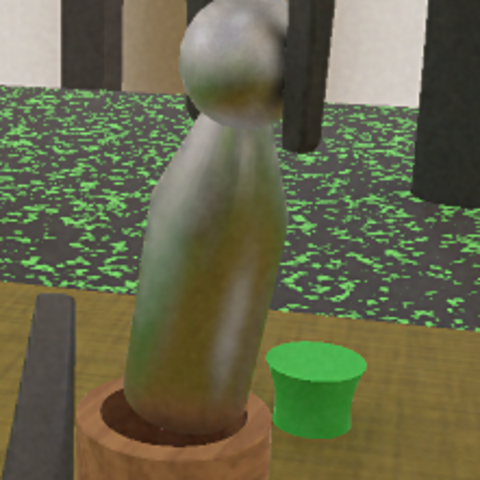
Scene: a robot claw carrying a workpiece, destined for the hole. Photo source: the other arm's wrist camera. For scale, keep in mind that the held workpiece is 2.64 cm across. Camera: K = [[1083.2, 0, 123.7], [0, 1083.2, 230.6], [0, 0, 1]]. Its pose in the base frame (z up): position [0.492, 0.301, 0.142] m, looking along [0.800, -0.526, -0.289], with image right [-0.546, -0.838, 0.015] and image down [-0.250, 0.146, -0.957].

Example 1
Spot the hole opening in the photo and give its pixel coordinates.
(173,411)
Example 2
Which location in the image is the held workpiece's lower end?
(184,392)
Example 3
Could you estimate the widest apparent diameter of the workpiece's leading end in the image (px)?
120
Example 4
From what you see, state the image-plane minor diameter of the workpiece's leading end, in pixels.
78
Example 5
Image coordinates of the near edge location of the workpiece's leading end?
(181,433)
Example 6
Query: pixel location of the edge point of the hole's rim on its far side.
(175,380)
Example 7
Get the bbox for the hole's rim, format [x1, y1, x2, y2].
[100, 380, 247, 446]
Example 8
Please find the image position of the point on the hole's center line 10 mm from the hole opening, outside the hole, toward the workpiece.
(175,367)
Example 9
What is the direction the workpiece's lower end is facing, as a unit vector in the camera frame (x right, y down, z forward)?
[-0.11, 0.83, 0.54]
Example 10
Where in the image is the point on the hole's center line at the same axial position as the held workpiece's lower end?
(174,394)
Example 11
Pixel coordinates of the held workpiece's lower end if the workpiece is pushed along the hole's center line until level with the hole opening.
(184,408)
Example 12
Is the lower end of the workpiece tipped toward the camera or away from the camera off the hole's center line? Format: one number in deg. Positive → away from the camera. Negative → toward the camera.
+16
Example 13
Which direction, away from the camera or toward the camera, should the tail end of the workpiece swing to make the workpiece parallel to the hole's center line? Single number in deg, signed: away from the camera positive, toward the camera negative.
+16
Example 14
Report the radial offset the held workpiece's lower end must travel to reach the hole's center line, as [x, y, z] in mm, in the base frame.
[0.1, 2.7, 0.0]
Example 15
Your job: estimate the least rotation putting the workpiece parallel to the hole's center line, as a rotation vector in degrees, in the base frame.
[4, 17, 0]
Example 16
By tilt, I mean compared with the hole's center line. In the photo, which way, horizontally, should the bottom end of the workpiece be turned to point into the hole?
Right
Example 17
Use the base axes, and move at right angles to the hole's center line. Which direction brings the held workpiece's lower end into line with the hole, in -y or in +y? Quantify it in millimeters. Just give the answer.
2.7 mm +y
